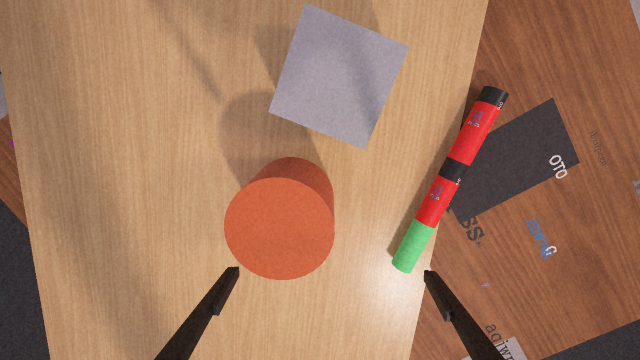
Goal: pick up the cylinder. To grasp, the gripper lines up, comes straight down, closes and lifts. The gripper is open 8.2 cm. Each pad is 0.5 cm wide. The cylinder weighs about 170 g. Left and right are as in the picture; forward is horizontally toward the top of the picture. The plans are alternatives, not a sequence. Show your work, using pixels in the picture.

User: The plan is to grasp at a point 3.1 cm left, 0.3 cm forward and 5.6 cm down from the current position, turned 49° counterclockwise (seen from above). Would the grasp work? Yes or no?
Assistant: Open fingertips: (242, 261) and (323, 169)
Their height above the table: 4.0 cm
Way in: clear.
The fingers overlap it by 2.0 cm from their tips.
Width at the pads: 6.2 cm
Once gripped, the pads press on it head-on.
Weight: about 170 g
Center of mass: (286, 212), 0.2 cm horizontally from the middle of where it's gripped
The pads can hold that.
Answer: Yes

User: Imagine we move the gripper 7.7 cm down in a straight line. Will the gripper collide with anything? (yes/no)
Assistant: Path of the gripper's tip: (330, 272) to (330, 211)
Height above the table: 9.6 cm to 1.9 cm
After 3.7 cm, a finger hits the cylinder at (256, 238).
Answer: yes

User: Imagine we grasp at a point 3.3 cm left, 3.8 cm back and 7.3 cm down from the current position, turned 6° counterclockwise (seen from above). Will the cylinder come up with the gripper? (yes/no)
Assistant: Open fingertips: (229, 265) and (341, 257)
Their height above the table: 2.4 cm
Way in: clear.
Between the pads: nothing. They close 0.6 cm to the side of it.
Answer: no
